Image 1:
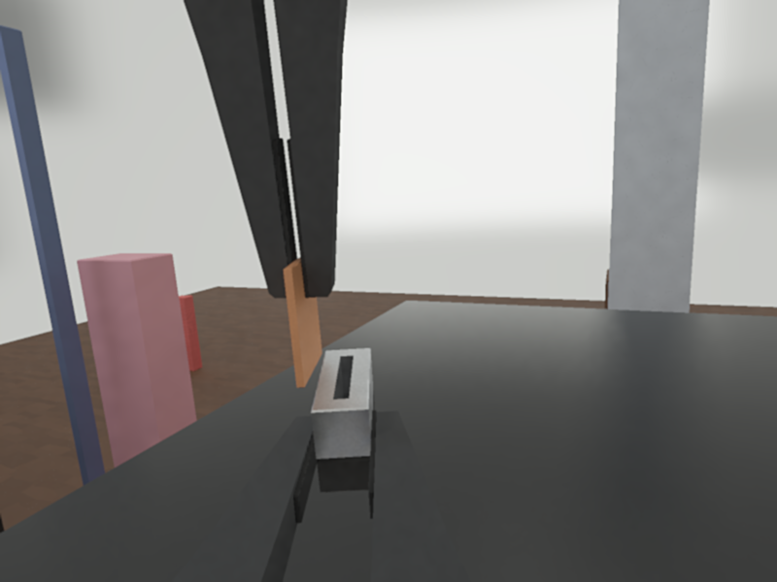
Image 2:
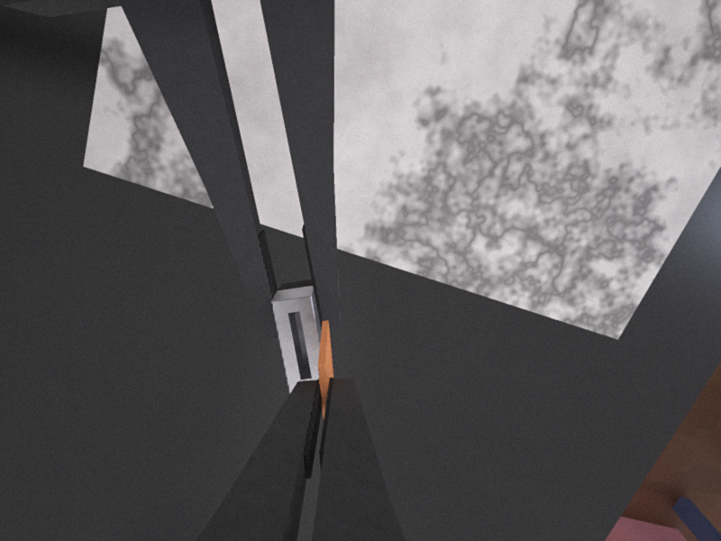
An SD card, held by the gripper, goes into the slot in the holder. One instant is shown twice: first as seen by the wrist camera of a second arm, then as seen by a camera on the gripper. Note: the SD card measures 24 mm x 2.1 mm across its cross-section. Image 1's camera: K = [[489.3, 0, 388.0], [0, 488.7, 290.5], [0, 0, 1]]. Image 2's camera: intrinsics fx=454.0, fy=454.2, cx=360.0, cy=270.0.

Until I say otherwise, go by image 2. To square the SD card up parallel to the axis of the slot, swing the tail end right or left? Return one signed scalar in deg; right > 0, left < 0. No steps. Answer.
-1
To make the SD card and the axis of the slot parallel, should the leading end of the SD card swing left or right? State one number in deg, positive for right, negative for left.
+1
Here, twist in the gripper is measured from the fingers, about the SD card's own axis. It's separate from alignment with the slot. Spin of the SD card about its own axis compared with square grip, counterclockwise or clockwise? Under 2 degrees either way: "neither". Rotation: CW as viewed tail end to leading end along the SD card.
neither
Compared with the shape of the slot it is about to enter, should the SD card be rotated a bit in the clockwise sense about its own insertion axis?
No
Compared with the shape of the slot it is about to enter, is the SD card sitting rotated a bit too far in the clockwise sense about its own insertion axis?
Yes
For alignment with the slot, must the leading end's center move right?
no
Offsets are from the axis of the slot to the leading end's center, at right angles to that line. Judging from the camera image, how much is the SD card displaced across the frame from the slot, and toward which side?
10.3 mm toward the right
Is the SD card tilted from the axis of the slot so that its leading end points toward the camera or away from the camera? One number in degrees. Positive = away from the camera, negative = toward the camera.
-3
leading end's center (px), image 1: (310, 369)
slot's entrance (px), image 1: (344, 375)
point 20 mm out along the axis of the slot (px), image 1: (338, 308)
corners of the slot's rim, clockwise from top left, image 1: (340, 356), (353, 355), (349, 398), (332, 399)
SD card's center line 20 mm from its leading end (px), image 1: (303, 302)
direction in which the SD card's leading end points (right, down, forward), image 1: [0.06, 0.97, 0.24]
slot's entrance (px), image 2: (300, 346)
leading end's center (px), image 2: (328, 351)
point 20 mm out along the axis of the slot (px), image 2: (293, 371)
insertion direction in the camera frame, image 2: [-0.02, -0.23, 0.97]
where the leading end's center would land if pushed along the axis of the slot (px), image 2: (328, 350)
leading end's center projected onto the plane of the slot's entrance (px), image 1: (310, 372)
